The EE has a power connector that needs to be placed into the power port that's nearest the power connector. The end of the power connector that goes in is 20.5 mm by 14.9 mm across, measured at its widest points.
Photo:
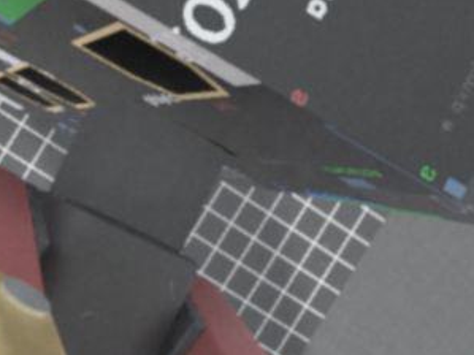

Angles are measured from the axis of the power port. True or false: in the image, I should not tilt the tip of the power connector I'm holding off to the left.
True

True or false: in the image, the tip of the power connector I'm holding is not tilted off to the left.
False

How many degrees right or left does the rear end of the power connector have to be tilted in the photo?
2° left.

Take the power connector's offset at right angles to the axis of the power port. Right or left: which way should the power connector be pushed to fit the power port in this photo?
It should be pushed to the left.
